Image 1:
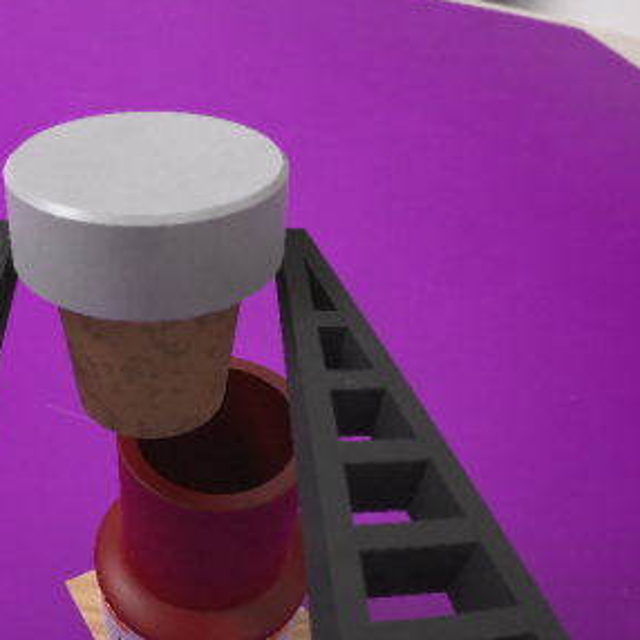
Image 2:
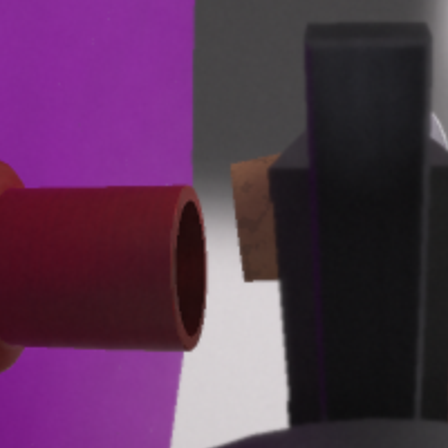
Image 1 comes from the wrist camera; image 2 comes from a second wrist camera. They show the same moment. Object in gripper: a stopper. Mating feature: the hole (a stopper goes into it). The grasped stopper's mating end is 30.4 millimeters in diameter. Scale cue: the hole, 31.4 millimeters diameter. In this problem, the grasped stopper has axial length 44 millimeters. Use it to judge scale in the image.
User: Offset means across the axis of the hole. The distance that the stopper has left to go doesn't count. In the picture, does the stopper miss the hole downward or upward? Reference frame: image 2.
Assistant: It misses upward in the picture.

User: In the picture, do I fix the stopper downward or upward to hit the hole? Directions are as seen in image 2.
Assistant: Fix it downward in the picture.

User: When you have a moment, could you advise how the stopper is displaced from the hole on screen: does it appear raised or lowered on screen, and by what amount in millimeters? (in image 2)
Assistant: Raised, 10.1 mm

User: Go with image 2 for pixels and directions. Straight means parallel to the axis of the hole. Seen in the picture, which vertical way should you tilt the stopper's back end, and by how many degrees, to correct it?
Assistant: Down, 6°

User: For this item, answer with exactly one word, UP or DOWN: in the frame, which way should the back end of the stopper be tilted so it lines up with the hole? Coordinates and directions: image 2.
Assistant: DOWN

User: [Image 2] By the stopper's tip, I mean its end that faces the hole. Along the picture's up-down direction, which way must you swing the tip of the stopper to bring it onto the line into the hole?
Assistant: Upward

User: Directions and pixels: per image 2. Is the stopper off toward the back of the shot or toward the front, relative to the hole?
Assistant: Toward the front

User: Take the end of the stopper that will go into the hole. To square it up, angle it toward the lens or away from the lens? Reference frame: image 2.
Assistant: Away from the lens

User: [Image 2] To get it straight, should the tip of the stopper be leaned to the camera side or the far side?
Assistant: Lean it 8° to the far side.

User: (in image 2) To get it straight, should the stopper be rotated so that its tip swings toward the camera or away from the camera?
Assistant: Away from the camera
